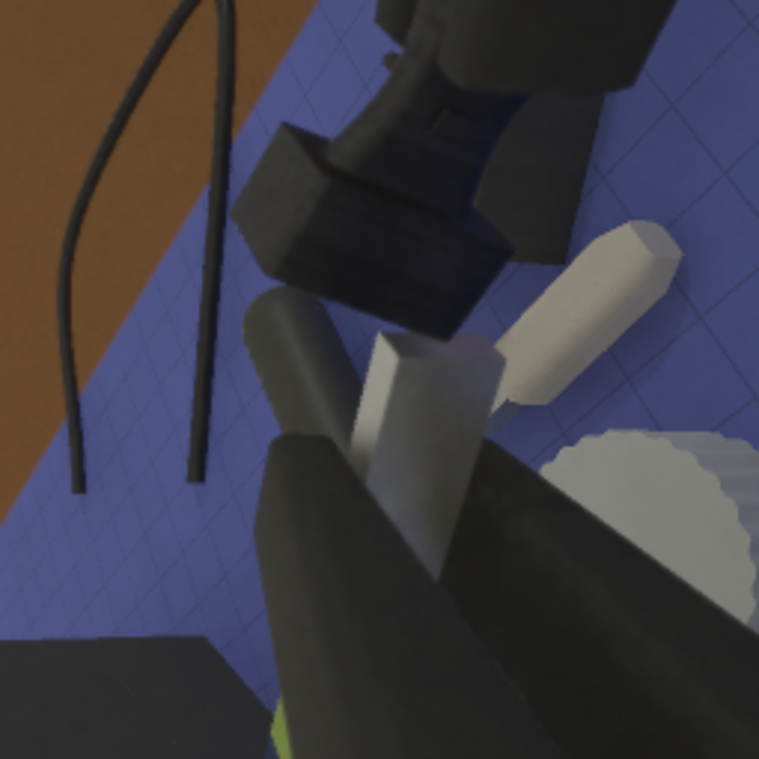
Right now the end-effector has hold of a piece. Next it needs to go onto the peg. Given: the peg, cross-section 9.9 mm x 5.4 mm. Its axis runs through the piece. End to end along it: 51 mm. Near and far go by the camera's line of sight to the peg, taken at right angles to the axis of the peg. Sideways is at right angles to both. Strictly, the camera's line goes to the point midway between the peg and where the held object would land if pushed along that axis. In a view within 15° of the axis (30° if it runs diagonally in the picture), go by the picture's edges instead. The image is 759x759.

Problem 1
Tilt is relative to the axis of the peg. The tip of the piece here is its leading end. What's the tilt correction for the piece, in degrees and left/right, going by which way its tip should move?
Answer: 19.2° right

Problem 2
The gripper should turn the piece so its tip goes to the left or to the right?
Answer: So the tip goes to the right.

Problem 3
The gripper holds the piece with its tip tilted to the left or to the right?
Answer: The tip is tilted to the left.

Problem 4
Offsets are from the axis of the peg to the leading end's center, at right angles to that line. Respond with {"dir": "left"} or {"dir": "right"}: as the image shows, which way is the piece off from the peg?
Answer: {"dir": "left"}

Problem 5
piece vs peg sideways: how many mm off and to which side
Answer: 11 mm, left

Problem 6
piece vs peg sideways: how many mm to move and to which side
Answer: 11 mm, right
